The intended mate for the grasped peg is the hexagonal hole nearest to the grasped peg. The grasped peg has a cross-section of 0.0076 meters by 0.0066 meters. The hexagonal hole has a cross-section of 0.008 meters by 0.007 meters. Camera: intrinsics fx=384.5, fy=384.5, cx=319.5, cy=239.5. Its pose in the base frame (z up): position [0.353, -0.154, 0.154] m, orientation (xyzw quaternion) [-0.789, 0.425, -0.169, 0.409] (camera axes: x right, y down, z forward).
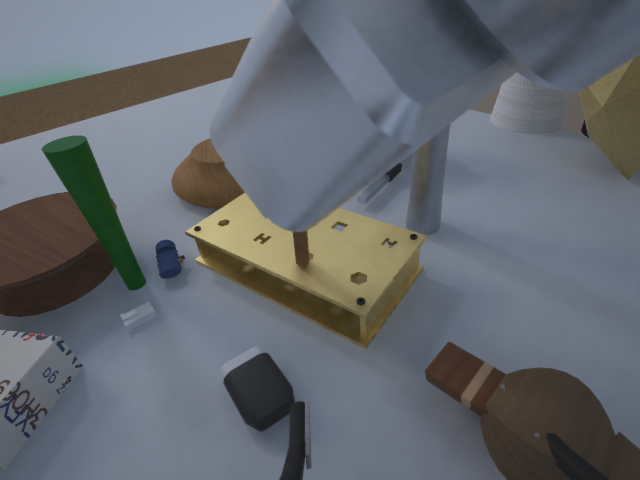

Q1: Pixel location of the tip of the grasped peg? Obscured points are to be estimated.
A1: (302, 262)
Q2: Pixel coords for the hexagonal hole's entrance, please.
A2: (306, 256)
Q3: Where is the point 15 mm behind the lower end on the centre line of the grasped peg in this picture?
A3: (300, 239)
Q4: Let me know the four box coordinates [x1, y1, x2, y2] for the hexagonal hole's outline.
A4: [299, 252, 313, 261]
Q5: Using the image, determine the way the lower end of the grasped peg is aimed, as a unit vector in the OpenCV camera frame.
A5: [0.04, 0.79, 0.61]
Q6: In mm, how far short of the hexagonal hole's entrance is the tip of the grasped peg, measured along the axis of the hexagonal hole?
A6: 0 mm
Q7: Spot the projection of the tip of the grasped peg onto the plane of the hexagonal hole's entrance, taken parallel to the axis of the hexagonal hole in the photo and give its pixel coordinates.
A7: (302, 262)
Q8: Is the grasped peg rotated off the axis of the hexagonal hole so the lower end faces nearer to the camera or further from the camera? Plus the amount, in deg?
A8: 0.0°
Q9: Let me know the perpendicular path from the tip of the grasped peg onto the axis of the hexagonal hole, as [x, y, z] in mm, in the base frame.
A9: [4.6, 1.1, 0.0]
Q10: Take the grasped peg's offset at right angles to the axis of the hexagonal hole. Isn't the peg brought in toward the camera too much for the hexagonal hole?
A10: Yes
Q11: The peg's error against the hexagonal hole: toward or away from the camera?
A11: Toward
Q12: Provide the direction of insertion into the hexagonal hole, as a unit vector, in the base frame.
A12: [0.00, 0.00, -1.00]
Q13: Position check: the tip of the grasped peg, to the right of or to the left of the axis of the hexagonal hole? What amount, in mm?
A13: Left, 2 mm
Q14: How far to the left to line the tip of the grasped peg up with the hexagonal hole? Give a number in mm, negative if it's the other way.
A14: -2
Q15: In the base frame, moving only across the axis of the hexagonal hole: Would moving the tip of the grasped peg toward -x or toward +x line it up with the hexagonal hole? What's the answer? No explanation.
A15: +x
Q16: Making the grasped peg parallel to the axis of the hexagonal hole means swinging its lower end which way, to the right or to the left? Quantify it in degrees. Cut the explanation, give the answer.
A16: Right, 2.2°
